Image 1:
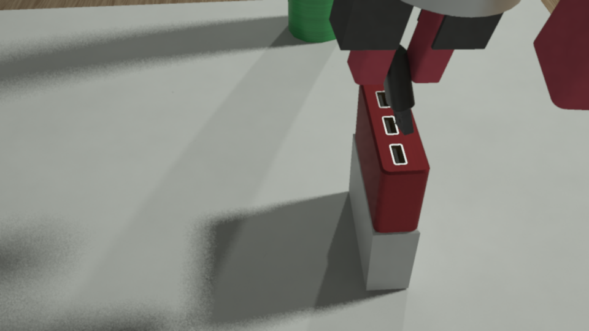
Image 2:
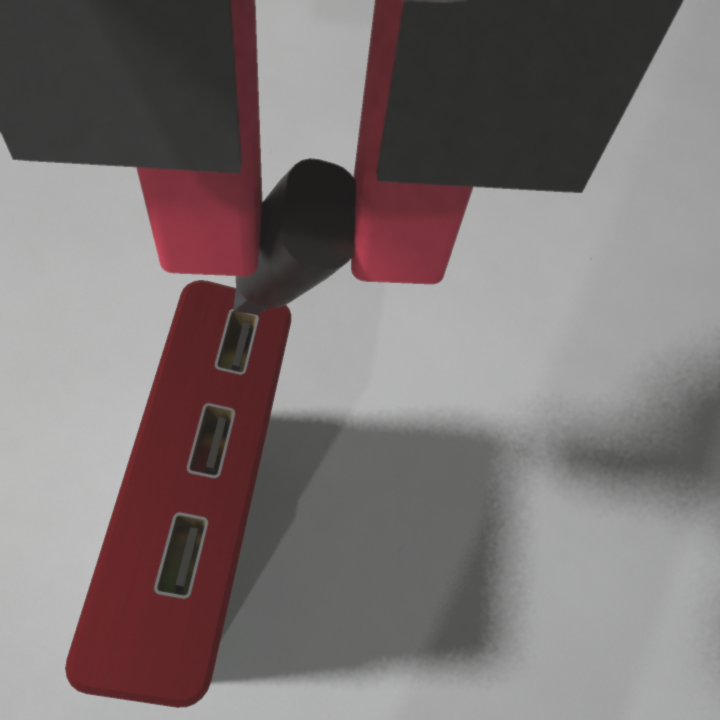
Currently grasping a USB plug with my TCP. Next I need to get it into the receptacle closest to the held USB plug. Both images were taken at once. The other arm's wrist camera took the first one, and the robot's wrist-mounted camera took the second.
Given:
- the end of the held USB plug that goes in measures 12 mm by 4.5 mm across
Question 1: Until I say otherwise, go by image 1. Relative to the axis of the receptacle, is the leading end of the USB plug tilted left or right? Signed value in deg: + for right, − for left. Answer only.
15

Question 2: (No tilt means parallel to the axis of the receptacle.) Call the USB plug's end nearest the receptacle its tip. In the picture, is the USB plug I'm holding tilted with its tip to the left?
No

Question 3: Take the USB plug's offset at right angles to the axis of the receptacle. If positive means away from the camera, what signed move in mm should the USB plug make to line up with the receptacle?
+3.2 mm

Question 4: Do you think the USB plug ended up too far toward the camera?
Yes

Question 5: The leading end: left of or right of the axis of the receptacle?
Right

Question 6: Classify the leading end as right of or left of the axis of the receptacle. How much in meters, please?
0.0011 m right

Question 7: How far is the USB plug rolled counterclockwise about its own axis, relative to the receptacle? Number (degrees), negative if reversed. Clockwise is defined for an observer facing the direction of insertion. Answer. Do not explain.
9

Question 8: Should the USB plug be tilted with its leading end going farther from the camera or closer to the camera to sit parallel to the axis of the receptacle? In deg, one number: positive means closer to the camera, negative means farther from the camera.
-10

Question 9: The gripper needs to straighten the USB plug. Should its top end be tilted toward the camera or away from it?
toward

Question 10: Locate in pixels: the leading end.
(404, 128)

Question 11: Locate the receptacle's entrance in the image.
(398, 154)

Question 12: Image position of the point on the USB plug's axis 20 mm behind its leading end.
(398, 87)

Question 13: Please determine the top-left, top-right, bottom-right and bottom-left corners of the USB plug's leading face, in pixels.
(395, 124), (404, 121), (414, 132), (404, 136)

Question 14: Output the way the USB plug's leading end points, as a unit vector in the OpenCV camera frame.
[0.23, 0.83, 0.51]

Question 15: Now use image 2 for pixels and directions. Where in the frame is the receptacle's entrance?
(237, 341)

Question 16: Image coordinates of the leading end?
(249, 279)

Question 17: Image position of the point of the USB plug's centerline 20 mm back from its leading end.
(283, 249)

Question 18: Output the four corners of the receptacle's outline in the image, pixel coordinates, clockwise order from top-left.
(231, 310), (256, 316), (242, 373), (216, 366)

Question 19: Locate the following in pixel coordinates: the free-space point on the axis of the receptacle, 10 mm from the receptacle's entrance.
(241, 318)

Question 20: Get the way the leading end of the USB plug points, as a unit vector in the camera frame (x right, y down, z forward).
[-0.40, 0.12, 0.91]

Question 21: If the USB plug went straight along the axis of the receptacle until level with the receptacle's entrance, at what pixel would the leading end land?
(240, 325)

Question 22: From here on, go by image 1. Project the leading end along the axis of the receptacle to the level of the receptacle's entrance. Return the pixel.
(399, 159)

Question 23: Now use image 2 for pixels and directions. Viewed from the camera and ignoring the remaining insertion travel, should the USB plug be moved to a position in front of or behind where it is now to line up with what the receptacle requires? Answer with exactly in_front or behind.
in_front

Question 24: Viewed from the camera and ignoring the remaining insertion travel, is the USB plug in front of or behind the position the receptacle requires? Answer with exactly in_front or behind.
behind
